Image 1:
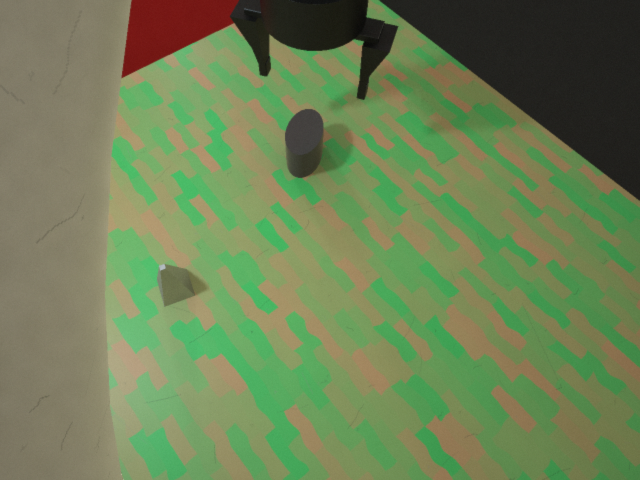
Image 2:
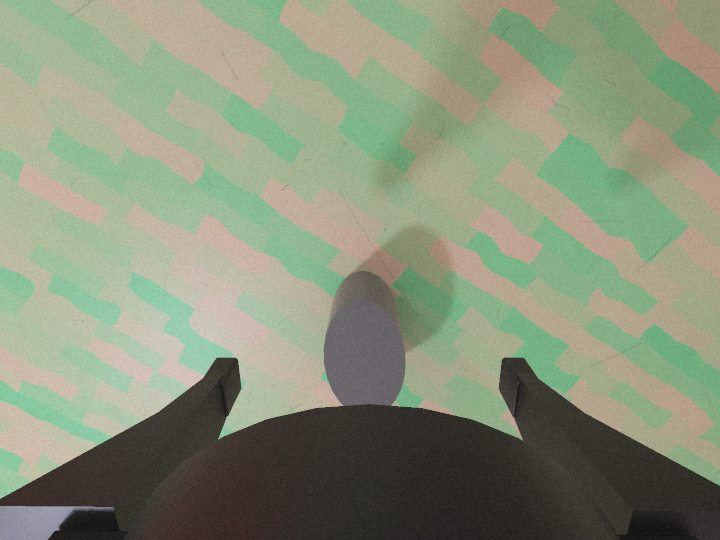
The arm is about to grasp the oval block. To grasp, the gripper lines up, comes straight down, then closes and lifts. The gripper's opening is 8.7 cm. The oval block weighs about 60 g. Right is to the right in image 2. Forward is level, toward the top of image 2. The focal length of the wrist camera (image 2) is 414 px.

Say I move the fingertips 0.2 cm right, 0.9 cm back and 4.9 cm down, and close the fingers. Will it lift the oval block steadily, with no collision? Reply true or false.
true

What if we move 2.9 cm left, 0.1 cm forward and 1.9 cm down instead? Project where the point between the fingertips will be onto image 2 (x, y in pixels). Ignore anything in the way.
(291, 342)

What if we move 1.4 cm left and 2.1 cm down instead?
(332, 342)
